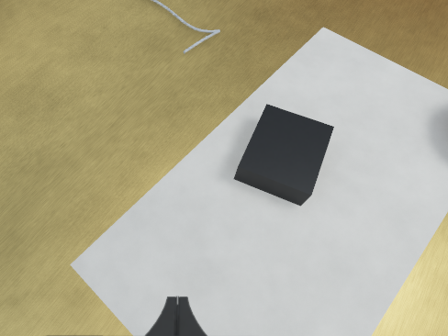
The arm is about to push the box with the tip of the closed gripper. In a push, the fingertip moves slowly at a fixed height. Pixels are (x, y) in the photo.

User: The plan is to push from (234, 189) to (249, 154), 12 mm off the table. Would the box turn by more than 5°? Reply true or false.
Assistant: true
